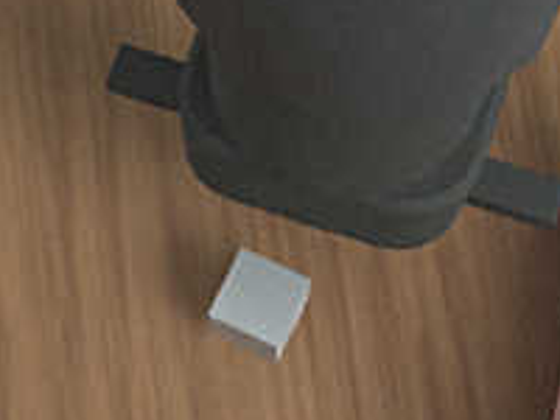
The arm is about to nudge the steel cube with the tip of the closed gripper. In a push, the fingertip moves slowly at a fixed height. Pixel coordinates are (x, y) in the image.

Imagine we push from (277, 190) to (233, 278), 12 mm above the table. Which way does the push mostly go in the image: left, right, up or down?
down

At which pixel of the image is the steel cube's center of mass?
(259, 307)

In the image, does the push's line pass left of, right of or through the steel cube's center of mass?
Left of it

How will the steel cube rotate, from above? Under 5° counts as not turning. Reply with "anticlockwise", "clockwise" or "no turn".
anticlockwise
